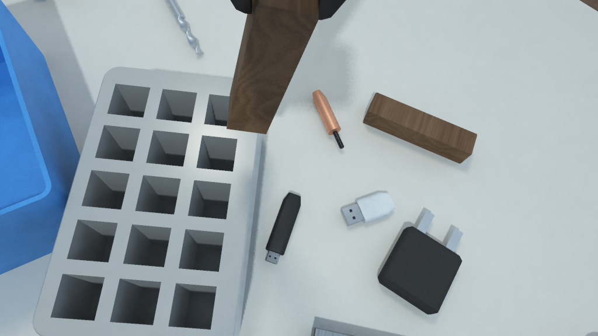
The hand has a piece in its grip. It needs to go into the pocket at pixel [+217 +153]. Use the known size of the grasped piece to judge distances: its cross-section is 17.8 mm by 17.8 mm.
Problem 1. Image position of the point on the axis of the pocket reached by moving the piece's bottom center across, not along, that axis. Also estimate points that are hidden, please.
(208, 114)

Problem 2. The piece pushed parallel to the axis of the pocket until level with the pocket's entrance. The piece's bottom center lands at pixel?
(249, 152)

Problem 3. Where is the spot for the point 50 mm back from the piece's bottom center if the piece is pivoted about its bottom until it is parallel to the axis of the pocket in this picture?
(244, 44)

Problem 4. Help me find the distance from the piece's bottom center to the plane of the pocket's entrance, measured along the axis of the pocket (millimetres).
43.7 mm

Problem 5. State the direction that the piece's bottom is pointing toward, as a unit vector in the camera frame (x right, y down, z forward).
[-0.26, 0.34, 0.90]

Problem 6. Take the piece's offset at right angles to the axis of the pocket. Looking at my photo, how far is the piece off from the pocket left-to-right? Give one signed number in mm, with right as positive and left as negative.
+17.3 mm

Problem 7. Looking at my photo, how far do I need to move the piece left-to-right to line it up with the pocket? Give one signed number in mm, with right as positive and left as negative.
-17.3 mm

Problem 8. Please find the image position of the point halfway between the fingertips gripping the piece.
(283, 12)

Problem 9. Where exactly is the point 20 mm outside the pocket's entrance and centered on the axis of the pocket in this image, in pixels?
(213, 137)

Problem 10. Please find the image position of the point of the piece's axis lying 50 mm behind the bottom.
(269, 48)

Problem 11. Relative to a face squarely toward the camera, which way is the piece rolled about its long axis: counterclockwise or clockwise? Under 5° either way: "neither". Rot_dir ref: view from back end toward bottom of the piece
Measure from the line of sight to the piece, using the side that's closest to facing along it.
Counterclockwise

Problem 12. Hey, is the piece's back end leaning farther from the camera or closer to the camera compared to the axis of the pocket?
Closer

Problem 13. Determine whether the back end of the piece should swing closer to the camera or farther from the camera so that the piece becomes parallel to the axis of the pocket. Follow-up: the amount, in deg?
Farther, 3°

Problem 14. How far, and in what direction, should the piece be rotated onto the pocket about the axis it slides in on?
3 degrees clockwise

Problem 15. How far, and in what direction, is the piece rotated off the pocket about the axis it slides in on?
3 degrees counterclockwise

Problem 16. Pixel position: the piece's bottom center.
(247, 114)

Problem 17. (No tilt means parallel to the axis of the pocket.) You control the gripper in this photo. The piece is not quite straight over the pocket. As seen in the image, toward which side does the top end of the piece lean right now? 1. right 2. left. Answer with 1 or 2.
1

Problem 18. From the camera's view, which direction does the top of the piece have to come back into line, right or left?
Left
